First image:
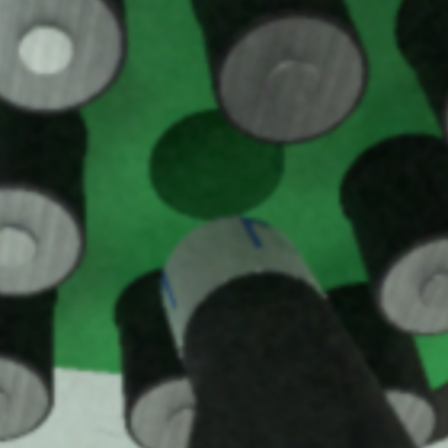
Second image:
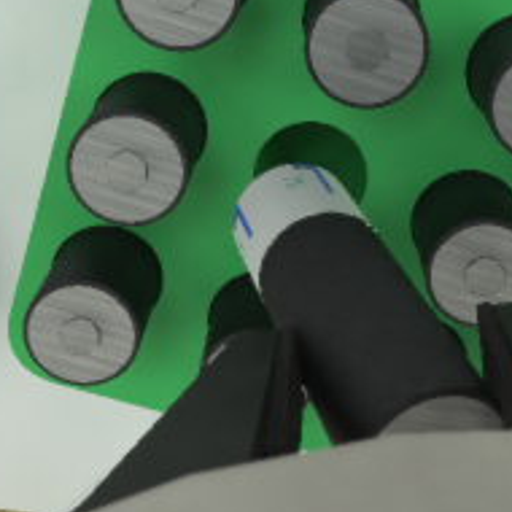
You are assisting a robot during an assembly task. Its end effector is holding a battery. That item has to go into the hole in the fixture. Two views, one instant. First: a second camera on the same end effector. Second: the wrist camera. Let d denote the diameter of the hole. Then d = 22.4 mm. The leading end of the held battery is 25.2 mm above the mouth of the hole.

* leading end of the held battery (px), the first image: (232, 281)
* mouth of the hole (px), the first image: (217, 166)
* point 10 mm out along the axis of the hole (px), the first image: (223, 203)
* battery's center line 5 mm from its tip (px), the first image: (238, 295)
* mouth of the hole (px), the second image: (310, 176)
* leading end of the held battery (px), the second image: (291, 218)
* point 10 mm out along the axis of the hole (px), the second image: (309, 193)
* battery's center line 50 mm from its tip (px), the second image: (383, 373)
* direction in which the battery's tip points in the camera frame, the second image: [-0.30, -0.38, 0.88]
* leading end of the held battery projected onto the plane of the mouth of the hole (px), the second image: (295, 173)
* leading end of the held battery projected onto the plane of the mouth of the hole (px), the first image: (214, 181)
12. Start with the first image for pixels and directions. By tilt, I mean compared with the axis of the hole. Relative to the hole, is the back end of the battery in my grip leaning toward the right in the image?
Yes
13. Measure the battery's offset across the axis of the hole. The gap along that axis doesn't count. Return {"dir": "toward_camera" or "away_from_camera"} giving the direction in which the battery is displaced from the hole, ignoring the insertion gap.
{"dir": "away_from_camera"}
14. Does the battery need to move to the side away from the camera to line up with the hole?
No
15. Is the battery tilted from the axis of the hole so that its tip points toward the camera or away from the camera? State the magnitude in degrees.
away, 16 degrees
